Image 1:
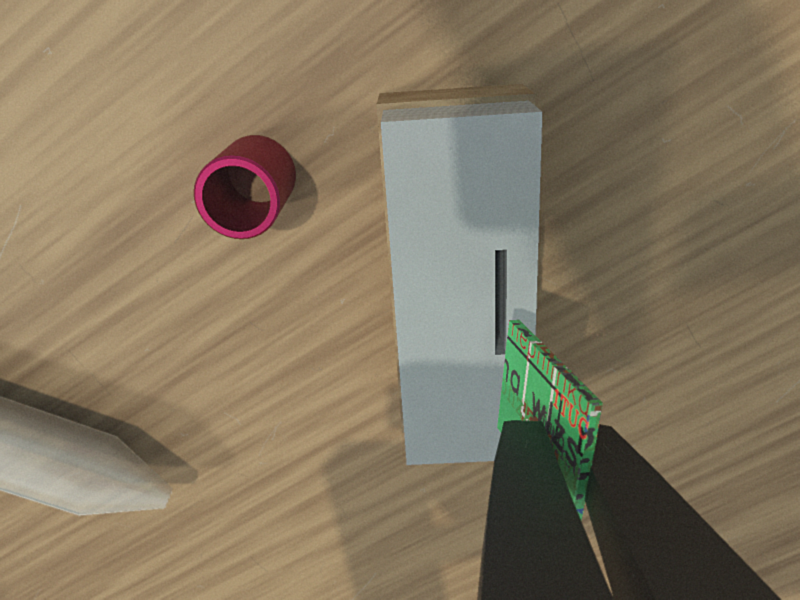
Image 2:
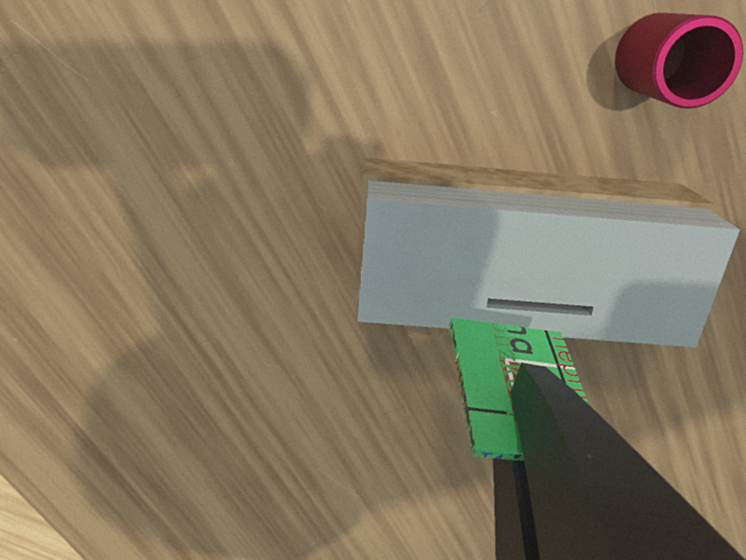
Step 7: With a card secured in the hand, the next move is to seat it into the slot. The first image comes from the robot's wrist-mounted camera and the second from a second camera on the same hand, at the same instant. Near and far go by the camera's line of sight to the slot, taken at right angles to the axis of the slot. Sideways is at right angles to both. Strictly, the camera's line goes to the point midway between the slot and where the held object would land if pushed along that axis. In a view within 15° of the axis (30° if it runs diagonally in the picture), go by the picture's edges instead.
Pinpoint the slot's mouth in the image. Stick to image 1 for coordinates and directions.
(500, 304)
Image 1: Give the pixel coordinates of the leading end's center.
(507, 374)
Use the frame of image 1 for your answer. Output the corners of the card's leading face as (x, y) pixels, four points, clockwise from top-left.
(508, 319), (518, 319), (506, 426), (496, 427)
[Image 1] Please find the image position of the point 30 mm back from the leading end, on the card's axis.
(579, 464)
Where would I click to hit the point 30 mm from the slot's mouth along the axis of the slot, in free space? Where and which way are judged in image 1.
(525, 383)
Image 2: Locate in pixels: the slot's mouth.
(539, 307)
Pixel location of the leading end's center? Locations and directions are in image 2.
(505, 327)
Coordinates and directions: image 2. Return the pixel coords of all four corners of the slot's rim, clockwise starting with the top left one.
(487, 298), (593, 306), (591, 315), (486, 307)
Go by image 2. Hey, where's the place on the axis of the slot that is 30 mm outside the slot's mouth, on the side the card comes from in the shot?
(580, 384)
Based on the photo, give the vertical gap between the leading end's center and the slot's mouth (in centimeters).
1.12 cm
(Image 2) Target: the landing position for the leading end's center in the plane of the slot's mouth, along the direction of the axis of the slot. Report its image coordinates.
(495, 303)
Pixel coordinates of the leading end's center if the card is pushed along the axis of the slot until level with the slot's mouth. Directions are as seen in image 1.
(500, 346)
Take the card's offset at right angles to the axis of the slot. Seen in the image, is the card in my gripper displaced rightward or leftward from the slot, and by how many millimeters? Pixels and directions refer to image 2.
Leftward, 8.6 mm
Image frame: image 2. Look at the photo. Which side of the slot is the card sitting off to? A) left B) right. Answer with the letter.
A
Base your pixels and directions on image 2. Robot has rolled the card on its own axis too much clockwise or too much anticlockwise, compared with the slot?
clockwise
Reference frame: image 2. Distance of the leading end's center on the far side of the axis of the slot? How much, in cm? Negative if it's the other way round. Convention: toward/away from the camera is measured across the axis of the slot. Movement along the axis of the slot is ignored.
-0.55
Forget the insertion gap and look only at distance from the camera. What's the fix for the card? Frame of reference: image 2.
Move it away from the camera.
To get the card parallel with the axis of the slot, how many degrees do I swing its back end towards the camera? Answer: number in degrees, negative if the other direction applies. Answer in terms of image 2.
13
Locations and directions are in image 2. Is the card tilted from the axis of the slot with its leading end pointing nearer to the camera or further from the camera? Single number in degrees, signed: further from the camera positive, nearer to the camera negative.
-13
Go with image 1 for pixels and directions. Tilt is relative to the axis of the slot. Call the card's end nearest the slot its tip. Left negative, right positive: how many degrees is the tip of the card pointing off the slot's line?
-14°
